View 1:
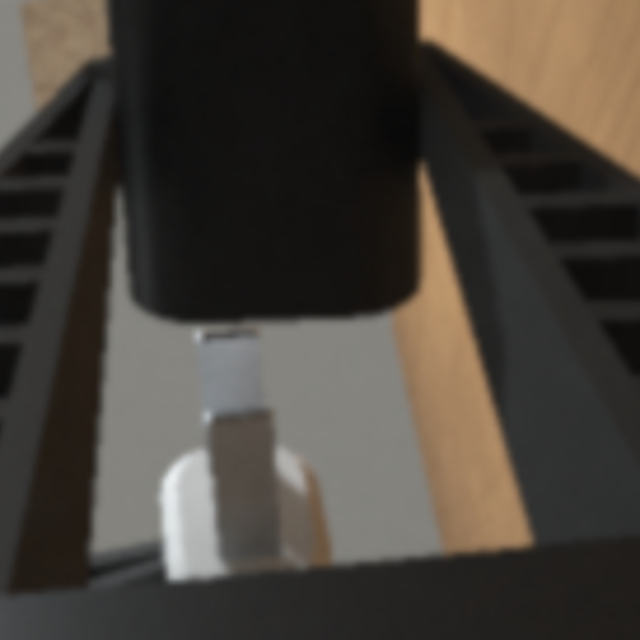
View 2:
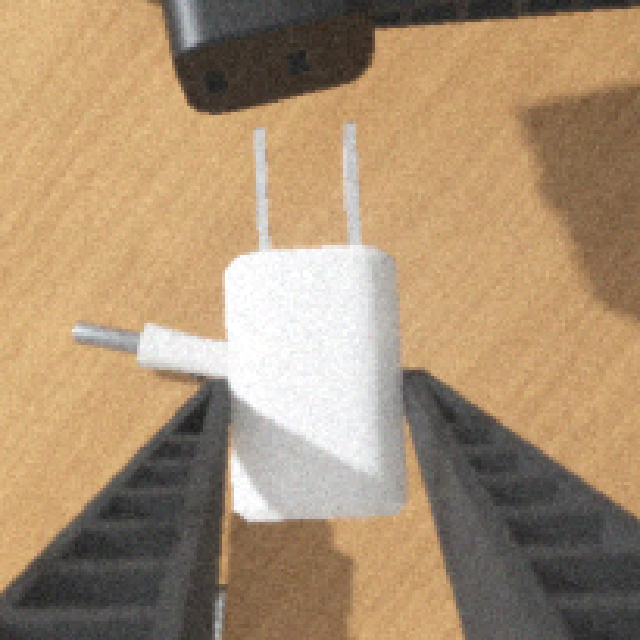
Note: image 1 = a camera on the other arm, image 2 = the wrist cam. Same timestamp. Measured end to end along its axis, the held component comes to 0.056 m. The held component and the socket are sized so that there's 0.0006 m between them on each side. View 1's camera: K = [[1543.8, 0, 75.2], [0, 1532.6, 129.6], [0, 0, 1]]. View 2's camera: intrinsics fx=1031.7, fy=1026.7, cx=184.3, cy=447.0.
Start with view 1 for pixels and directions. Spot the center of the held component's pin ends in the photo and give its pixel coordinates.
(232, 370)
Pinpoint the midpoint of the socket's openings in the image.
(264, 237)
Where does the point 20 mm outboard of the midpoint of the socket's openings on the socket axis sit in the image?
(272, 411)
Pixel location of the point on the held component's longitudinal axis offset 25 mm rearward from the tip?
(247, 555)
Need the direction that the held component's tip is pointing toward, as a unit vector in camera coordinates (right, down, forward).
[-0.11, -0.86, -0.49]
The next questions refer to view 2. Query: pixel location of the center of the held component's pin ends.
(304, 131)
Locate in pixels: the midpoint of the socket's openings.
(256, 72)
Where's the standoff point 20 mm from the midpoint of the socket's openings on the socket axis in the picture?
(280, 201)
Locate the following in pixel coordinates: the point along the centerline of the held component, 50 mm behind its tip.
(319, 476)
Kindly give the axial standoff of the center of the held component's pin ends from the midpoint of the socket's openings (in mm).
11.7 mm
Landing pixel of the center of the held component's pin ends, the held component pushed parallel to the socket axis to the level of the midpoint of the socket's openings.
(289, 53)
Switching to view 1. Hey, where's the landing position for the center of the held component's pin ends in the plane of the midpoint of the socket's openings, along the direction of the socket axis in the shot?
(227, 263)
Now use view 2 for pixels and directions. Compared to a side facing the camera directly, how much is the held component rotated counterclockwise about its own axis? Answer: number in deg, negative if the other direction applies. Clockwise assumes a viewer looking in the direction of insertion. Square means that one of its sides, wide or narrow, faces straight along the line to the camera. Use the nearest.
-1
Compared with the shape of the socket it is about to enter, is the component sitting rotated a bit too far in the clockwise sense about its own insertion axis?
Yes
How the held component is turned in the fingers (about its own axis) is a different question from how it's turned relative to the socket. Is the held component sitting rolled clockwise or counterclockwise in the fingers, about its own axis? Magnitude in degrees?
0°
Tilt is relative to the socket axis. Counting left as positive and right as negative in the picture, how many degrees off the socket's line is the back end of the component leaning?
8°
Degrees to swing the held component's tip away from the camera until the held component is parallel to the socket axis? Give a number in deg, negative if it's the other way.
+1
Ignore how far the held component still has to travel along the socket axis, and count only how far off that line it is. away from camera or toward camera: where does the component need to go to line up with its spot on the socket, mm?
away from camera, 3.8 mm
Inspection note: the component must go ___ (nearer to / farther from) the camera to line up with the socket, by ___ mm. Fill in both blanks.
Farther from, 3.8 mm
